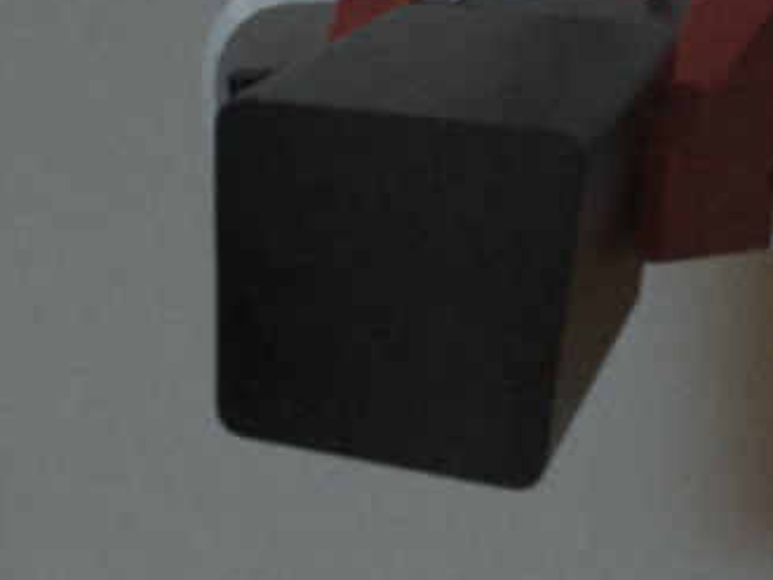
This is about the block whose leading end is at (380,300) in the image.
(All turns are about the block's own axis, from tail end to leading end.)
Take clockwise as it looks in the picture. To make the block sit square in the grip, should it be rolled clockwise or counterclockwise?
Counterclockwise
